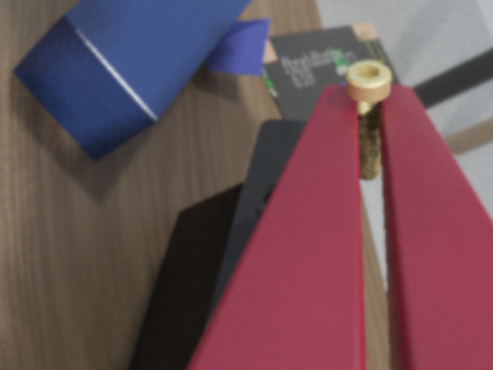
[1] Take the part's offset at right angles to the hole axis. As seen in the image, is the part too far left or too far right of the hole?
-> Too far right
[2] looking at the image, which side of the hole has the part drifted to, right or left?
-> right
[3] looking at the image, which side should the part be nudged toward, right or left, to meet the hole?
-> left
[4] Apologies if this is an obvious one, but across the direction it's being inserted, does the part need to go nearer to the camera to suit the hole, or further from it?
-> further
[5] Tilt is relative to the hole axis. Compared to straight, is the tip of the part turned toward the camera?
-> Yes
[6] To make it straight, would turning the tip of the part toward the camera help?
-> No
